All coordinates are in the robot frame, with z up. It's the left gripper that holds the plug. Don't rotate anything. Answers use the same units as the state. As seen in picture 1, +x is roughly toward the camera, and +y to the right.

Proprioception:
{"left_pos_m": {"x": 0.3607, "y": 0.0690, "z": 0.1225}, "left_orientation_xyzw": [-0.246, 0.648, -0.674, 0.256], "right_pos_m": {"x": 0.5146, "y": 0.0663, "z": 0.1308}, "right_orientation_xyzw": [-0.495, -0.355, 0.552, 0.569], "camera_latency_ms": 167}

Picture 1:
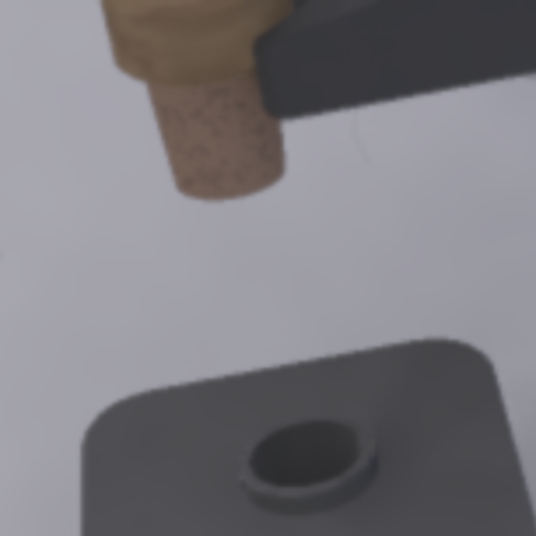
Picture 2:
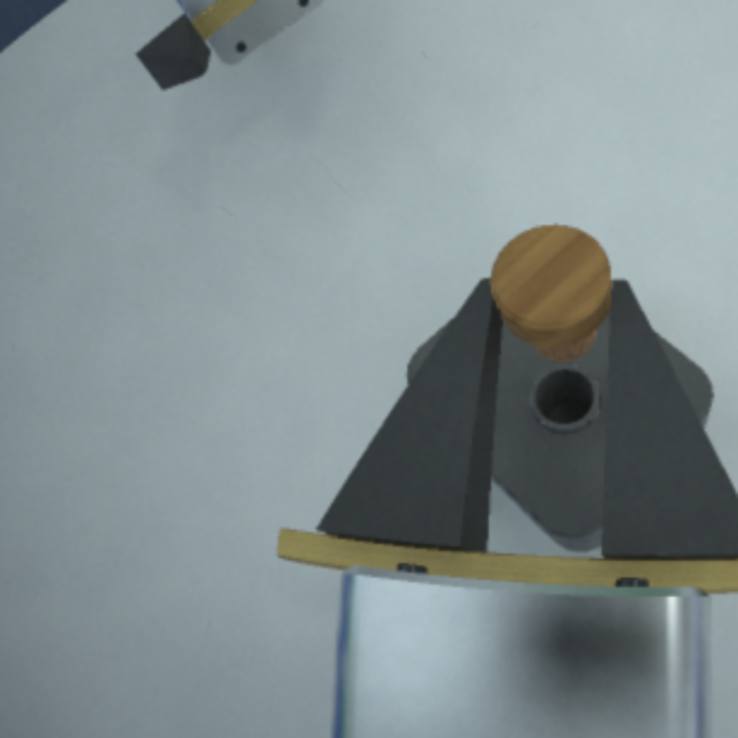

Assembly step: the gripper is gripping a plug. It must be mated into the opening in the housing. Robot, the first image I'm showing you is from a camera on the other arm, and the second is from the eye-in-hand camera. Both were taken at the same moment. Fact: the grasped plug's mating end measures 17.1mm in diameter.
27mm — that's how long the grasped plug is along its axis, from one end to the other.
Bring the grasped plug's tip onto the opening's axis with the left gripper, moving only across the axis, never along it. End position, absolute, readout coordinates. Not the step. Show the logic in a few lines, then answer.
Now at {"x": 0.3607, "y": 0.0690, "z": 0.1225}
Move by {"x": 0.0038, "y": 0.0018, "z": 0.0000}
x: 0.3607 + 0.0038 = 0.3645
y: 0.0690 + 0.0018 = 0.0708
z: 0.1225 + 0.0000 = 0.1225
=> {"x": 0.3645, "y": 0.0708, "z": 0.1225}

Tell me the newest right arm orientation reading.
[-0.495, -0.355, 0.552, 0.569]

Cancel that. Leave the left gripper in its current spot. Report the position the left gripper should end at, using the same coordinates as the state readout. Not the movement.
{"x": 0.3607, "y": 0.0690, "z": 0.1225}
